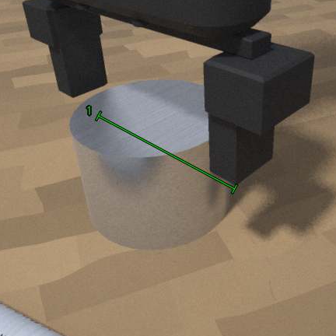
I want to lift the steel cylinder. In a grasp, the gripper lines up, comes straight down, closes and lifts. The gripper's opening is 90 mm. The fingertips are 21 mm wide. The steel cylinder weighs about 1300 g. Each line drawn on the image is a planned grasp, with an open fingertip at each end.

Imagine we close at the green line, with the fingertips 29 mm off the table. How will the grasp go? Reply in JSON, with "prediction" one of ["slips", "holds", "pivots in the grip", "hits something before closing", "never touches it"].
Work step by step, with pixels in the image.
Open fingertips: [98, 116] and [234, 188]
Way in: clear.
The fingers overlap it by 18 mm from their tips.
Width at the pads: 67 mm
Once gripped, the pads press on it head-on.
Weight: about 1300 g
Center of mass: [156, 157], 1 mm horizontally from the middle of where it's gripped
The pads can hold that.
Answer: {"prediction": "holds"}
